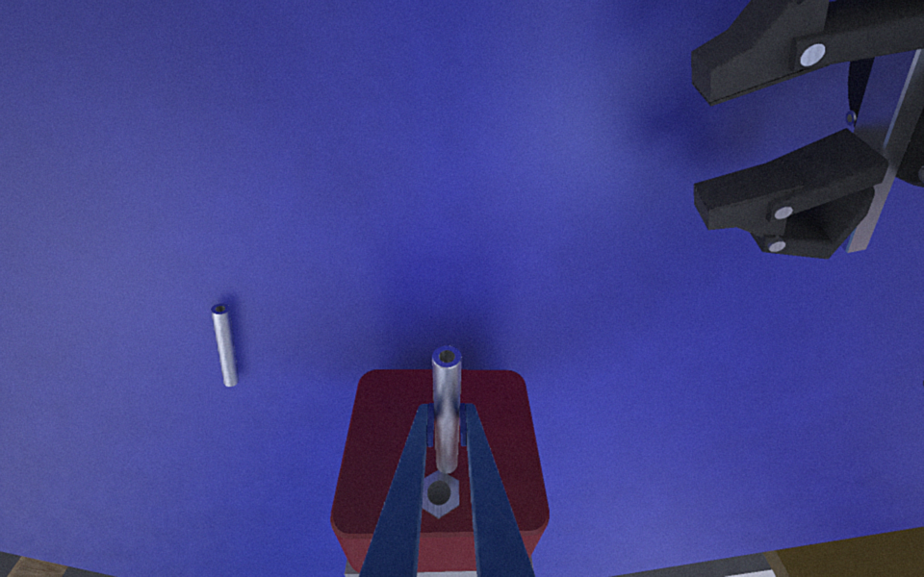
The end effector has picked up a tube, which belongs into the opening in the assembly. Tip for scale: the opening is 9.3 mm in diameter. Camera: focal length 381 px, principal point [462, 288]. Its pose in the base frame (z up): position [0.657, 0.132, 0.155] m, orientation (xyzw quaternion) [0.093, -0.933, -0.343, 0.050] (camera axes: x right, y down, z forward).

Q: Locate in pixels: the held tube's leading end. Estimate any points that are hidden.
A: [446, 462]
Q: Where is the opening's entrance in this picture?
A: [438, 492]
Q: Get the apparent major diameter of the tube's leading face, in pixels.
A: 21 px
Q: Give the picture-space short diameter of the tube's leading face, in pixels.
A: 21 px
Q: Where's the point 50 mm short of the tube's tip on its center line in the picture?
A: [446, 388]
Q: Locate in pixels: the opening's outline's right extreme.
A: [450, 492]
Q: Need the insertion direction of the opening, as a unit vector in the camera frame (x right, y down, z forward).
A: [-0.05, 0.76, 0.65]
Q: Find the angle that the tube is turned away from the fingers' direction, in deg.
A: 64°
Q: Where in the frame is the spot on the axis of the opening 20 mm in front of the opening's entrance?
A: [439, 469]
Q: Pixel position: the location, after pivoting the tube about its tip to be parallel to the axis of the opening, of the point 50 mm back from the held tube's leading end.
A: [450, 388]
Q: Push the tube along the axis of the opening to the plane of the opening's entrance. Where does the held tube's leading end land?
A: [446, 470]
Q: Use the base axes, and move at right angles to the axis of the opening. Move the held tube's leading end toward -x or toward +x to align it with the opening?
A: +x
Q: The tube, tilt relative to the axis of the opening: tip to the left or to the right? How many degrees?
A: right, 1°
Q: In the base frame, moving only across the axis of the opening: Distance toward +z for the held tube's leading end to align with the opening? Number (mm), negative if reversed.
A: 8.5
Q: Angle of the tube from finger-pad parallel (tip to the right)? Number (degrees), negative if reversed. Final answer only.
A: 0
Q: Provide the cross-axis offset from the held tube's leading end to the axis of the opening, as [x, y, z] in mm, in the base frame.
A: [2.9, 0.5, 8.5]
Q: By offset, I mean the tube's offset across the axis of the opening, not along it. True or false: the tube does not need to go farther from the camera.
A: True
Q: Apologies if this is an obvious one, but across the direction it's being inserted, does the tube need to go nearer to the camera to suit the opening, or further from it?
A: nearer
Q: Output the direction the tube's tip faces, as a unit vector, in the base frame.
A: [-0.18, 0.98, 0.00]
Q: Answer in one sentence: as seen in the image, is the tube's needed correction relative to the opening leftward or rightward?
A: Its needed correction is leftward.
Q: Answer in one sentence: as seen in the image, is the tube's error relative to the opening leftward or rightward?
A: Its error is rightward.
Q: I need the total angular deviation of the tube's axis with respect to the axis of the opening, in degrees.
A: 1°
